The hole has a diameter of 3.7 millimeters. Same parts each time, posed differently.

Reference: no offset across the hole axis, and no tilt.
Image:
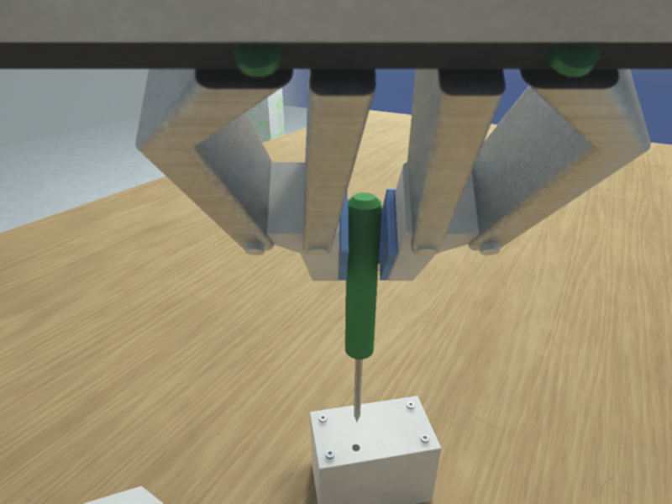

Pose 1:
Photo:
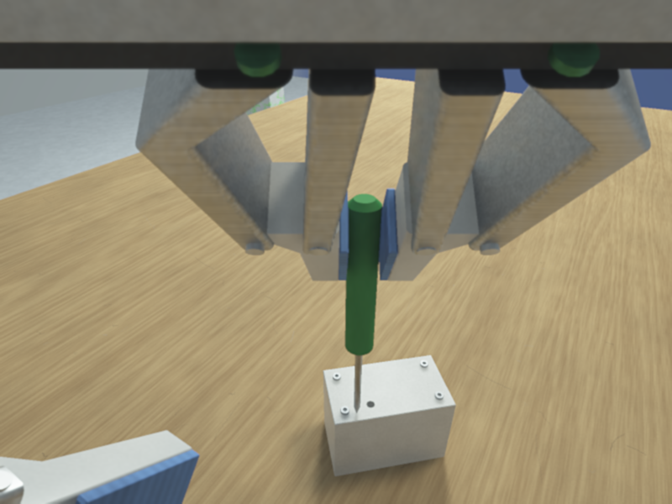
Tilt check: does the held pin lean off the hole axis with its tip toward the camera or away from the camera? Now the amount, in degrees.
0°
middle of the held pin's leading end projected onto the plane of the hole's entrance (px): (356, 413)

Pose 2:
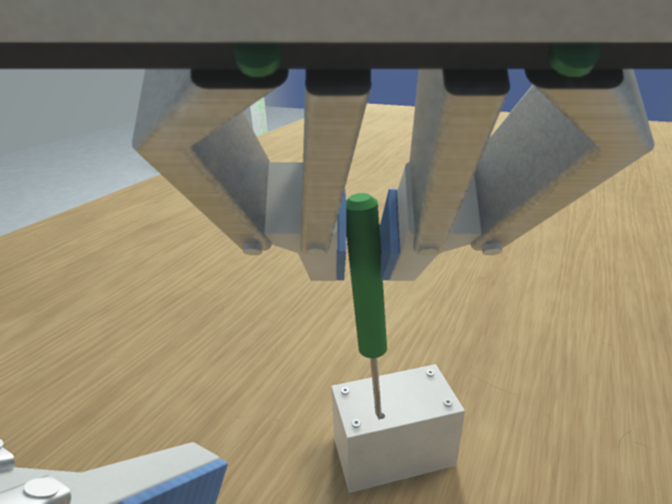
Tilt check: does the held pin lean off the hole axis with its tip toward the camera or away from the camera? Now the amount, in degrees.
away, 1°
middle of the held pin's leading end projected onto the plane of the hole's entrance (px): (378, 429)

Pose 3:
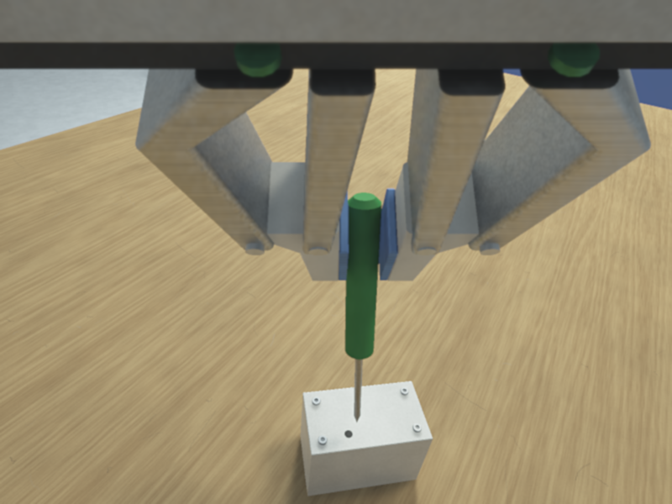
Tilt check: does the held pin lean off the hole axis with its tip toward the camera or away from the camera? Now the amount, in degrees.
toward, 8°
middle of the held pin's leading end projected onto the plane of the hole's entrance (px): (354, 436)

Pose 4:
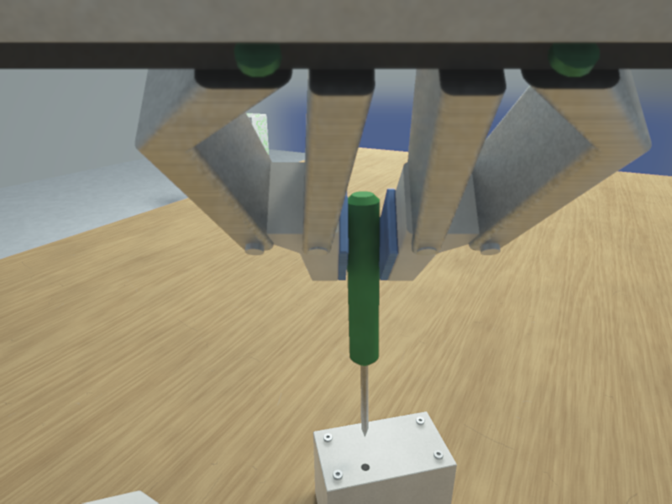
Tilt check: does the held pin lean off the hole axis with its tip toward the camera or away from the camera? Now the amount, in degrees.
0°
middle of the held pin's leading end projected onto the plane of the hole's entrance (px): (364, 457)

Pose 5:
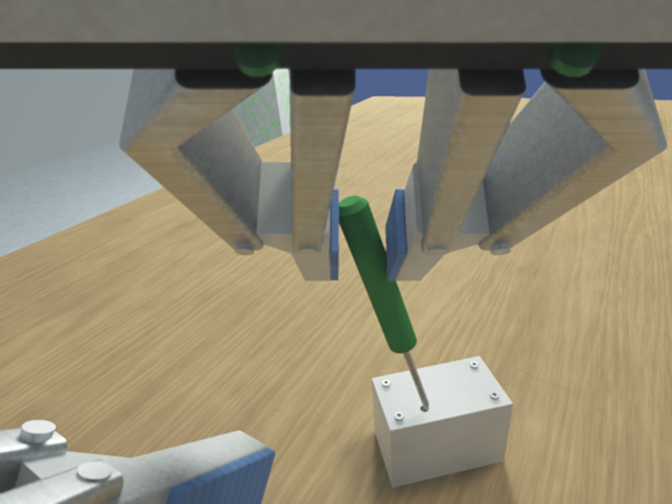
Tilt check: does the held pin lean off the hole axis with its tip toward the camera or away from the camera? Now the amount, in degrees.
away, 4°
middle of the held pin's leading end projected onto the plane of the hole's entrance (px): (428, 415)

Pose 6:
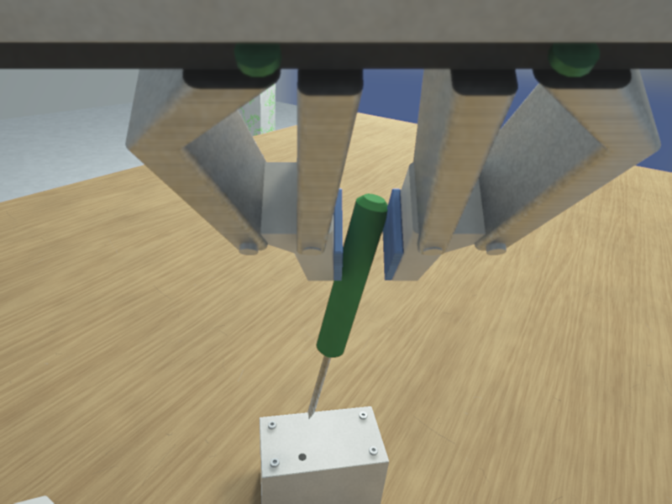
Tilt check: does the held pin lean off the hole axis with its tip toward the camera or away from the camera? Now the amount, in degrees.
0°
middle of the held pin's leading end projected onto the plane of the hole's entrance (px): (307, 447)

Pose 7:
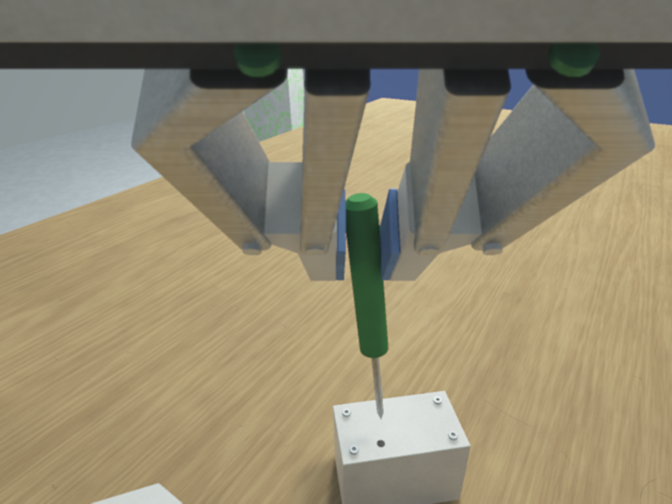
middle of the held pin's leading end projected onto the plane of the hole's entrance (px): (380, 434)
